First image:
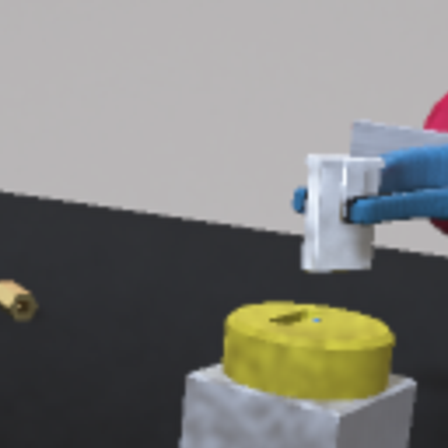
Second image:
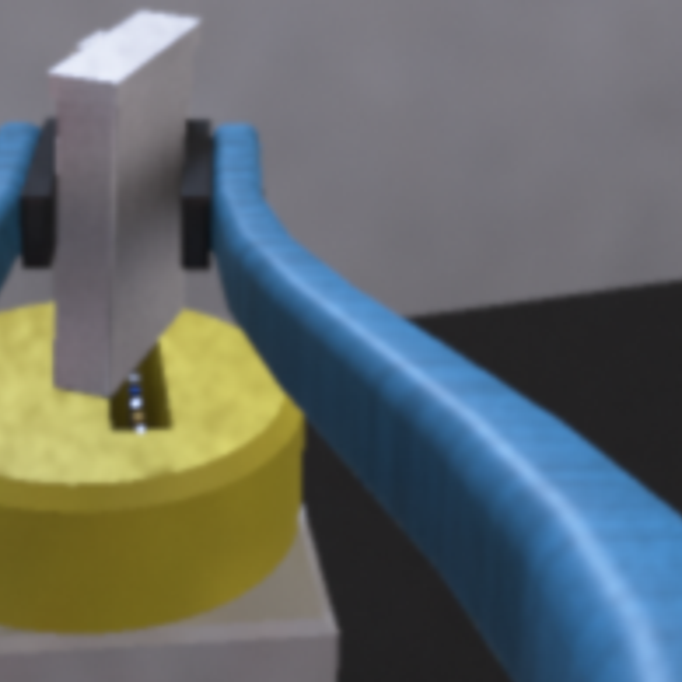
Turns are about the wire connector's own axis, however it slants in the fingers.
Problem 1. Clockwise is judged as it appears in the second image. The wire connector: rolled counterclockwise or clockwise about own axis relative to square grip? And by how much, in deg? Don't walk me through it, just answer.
18° clockwise
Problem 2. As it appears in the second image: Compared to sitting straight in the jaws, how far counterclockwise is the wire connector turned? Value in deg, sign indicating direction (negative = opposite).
-18
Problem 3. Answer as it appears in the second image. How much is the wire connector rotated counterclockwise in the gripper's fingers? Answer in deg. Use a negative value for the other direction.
-18
